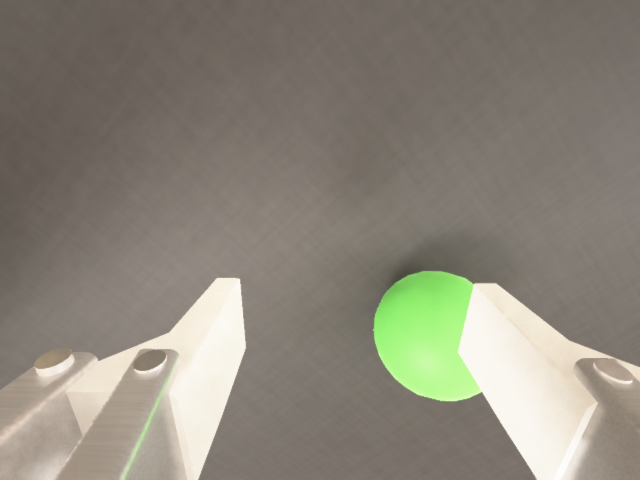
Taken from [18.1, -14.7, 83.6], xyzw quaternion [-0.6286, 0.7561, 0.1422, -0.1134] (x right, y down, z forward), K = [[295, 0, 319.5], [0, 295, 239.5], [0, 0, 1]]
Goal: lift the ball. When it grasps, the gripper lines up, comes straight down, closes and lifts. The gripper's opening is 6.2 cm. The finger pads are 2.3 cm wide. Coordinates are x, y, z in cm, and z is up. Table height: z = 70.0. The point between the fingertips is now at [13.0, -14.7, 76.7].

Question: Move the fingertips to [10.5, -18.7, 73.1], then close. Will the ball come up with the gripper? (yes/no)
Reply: yes

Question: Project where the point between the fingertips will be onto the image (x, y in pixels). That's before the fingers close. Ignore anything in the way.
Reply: [449, 302]

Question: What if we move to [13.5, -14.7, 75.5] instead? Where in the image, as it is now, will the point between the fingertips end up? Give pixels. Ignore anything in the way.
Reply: [348, 281]

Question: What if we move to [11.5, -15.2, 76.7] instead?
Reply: [378, 358]

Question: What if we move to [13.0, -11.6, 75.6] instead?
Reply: [255, 311]

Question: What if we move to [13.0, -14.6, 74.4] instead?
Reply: [345, 278]
